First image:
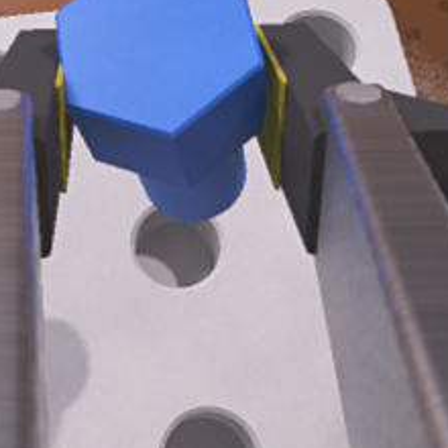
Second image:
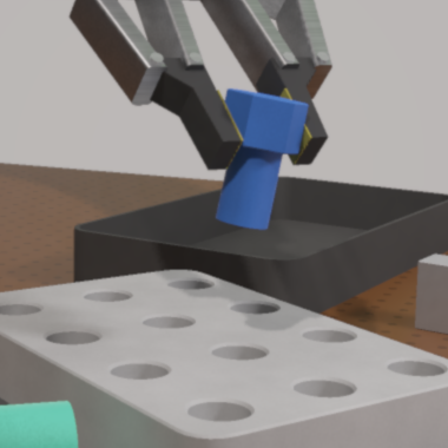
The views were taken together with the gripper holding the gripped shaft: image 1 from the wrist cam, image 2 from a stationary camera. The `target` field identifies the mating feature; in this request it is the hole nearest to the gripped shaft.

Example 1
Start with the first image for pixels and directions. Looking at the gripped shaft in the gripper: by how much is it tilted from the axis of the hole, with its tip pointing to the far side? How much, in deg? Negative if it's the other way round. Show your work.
Tip at [193, 172]
30 mm back along its center line: [169, 91]
If it were straight, that would be at [207, 97]
The difference has a component of 1.3 px to the far side
At about 6.33 px/mm, that's 1.3 / 6.33 = 0.2 mm
Its rear end leans asin(0.2 / 30) = 0° that way
Answer: 0
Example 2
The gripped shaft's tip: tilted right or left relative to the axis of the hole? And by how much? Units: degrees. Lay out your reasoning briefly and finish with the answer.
Tip at [193, 172]
30 mm back along its center line: [169, 91]
If it were straight, that would be at [207, 97]
The difference has a component of 38.6 px left
At about 7.08 px/mm, that's 38.6 / 7.08 = 5.5 mm
Its rear end leans asin(5.5 / 30) = 11° that way, so its tip points right
Answer: 11° right
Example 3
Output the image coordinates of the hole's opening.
[177, 244]
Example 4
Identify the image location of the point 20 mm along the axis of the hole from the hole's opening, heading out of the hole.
[182, 217]
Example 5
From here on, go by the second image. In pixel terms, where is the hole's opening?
[239, 350]
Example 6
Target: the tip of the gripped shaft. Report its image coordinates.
[241, 222]
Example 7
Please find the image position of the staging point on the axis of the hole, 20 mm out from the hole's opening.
[240, 295]
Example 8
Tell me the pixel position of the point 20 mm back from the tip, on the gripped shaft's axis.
[253, 166]
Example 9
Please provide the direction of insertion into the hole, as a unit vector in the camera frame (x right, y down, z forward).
[-0.02, 0.99, 0.14]
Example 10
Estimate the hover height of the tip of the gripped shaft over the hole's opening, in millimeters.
46.1
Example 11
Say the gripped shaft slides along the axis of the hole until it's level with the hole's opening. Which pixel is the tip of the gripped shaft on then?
[237, 351]
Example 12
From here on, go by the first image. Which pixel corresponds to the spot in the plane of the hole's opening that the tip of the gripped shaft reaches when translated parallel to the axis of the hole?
[179, 244]
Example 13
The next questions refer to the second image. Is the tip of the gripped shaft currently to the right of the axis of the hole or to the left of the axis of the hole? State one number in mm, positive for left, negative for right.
0.4
